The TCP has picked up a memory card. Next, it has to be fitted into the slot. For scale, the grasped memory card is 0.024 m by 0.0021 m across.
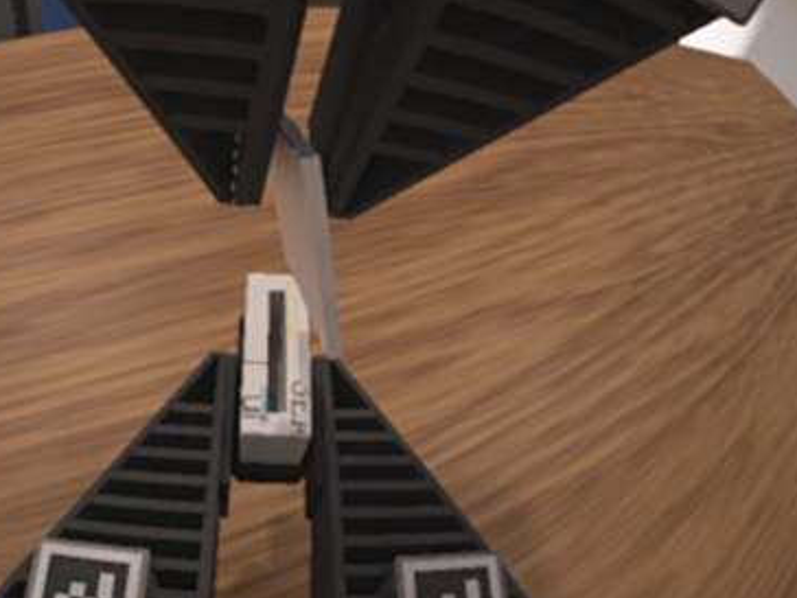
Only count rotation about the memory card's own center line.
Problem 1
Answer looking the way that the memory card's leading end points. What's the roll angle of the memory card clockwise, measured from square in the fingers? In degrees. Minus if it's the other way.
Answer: -12
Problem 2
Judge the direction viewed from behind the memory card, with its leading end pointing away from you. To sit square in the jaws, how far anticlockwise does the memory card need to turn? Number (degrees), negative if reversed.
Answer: -12
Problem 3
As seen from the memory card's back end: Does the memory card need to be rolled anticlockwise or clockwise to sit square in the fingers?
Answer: Clockwise
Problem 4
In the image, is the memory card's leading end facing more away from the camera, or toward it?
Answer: Away
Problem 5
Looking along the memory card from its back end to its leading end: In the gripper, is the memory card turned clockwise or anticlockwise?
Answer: Anticlockwise
